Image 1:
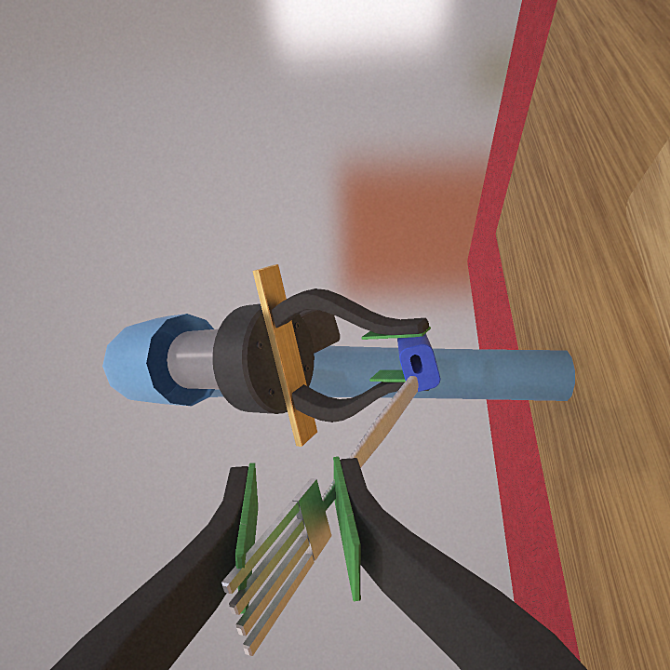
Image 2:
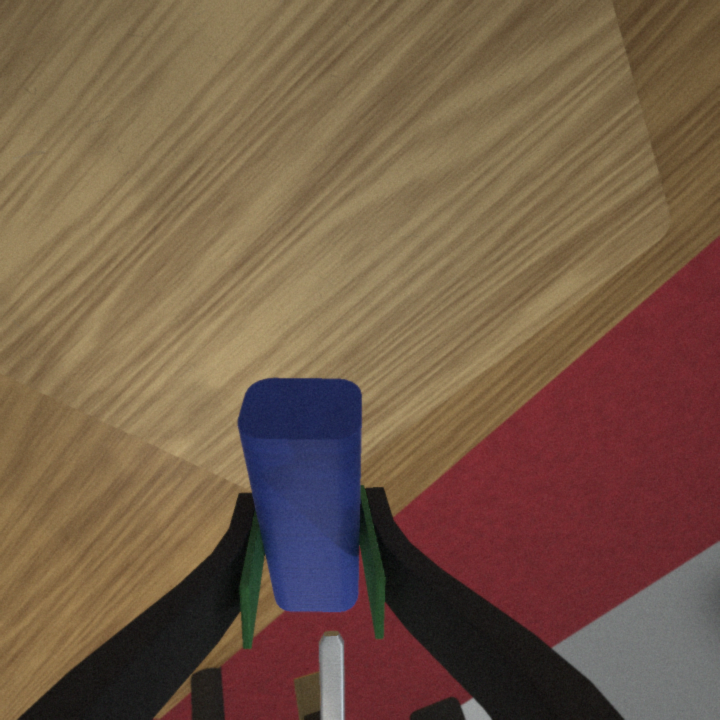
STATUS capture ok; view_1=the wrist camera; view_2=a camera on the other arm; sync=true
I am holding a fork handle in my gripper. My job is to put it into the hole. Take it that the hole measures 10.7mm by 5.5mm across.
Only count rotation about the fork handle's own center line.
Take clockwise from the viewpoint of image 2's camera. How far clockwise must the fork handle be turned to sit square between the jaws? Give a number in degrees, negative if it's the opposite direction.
-14
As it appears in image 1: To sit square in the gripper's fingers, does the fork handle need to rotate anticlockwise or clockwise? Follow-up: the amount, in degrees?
Clockwise, 14°
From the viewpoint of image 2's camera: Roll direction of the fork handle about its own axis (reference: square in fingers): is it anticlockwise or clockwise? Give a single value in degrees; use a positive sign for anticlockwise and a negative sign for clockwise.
-14
